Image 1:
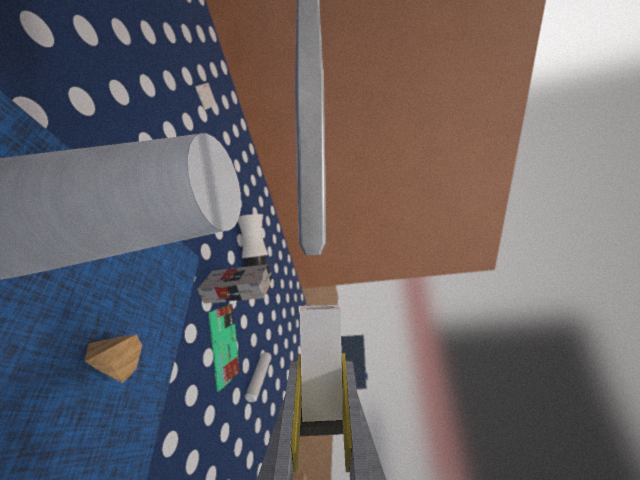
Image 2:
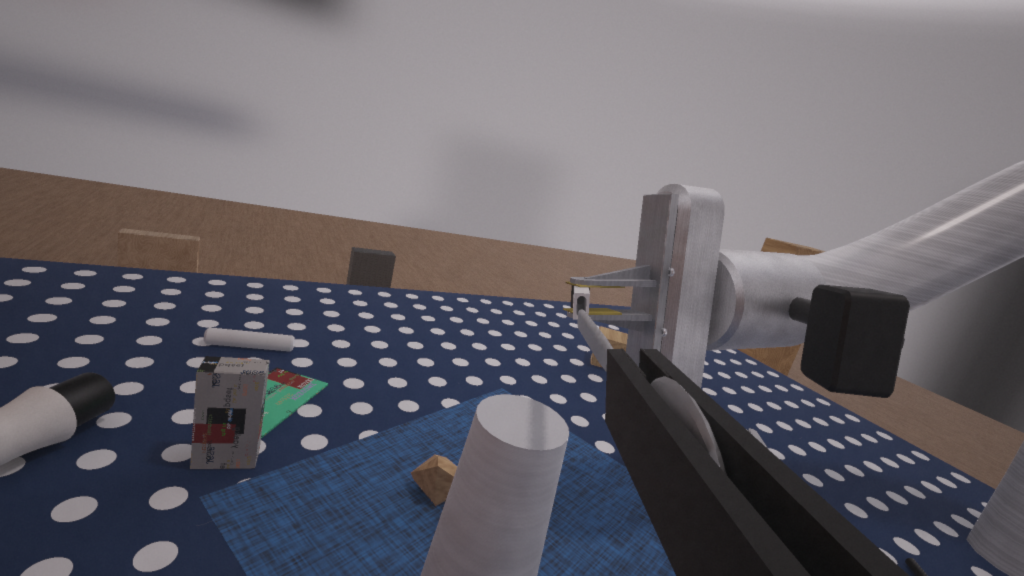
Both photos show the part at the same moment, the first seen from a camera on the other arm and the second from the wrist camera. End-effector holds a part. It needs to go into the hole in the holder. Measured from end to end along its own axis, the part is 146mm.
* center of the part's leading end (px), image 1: (312, 254)
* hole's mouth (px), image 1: (319, 307)
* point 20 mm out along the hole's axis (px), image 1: (318, 248)
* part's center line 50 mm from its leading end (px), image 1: (309, 97)
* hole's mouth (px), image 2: (581, 306)
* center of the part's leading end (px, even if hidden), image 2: (580, 317)
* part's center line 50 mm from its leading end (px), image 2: (601, 348)
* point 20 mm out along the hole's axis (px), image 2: (582, 314)
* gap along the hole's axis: 18.0 mm
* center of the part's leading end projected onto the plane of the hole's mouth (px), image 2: (579, 310)
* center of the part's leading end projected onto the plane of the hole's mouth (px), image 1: (313, 307)

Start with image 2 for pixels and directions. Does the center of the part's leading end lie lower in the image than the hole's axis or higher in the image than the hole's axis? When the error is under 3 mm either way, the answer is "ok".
ok

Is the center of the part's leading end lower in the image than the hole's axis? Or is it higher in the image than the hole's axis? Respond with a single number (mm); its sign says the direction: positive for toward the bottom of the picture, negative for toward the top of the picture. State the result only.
+1.9

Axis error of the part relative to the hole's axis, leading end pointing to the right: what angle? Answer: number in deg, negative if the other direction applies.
-7

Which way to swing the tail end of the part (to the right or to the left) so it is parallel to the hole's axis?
left

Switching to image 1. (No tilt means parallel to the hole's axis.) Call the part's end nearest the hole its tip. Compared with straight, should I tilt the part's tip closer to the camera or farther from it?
Closer to the camera.

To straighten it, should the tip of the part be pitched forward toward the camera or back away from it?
The tip should be pitched forward toward the camera.
